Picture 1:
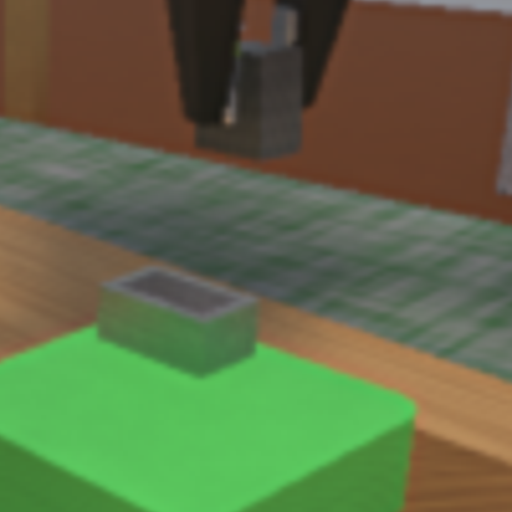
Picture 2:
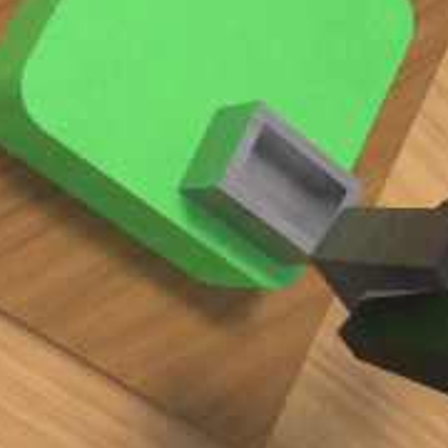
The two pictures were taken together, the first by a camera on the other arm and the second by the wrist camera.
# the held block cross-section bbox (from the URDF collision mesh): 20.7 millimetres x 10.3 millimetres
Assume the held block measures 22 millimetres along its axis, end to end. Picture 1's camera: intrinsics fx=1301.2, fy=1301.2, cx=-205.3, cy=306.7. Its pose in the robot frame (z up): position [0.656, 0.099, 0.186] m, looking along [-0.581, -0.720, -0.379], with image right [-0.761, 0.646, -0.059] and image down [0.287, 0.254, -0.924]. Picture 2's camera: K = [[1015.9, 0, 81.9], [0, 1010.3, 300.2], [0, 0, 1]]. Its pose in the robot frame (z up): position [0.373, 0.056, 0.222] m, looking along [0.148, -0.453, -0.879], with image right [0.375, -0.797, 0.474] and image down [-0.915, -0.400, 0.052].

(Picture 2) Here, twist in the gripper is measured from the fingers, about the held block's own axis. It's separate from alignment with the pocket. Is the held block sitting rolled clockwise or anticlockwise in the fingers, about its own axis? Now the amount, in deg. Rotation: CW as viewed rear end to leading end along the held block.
5° anticlockwise

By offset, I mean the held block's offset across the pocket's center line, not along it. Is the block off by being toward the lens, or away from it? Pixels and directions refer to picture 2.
Toward the lens, 10 mm.

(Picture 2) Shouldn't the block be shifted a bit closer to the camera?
No

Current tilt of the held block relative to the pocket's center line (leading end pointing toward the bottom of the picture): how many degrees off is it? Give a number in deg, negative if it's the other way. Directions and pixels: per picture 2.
-3

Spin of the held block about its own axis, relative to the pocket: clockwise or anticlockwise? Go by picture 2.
Clockwise

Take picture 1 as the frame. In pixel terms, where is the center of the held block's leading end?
(245, 150)

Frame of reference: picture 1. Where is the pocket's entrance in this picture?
(178, 291)

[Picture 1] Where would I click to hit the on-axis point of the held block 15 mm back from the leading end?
(245, 79)

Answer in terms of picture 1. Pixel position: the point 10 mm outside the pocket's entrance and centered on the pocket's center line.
(180, 247)

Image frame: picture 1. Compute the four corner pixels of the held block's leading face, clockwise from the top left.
(193, 148), (232, 139), (300, 153), (260, 162)

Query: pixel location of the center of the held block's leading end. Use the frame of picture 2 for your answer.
(359, 277)

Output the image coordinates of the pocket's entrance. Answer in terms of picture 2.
(293, 185)

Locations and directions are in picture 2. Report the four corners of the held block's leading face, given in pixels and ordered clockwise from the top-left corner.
(343, 206), (407, 296), (374, 346), (307, 257)

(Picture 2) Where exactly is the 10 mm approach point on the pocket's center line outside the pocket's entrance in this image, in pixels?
(332, 182)

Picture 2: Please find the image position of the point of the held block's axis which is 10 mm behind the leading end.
(412, 283)

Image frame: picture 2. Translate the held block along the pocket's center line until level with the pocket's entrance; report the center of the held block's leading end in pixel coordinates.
(248, 272)

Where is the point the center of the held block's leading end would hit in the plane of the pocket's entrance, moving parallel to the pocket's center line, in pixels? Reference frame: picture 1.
(236, 271)
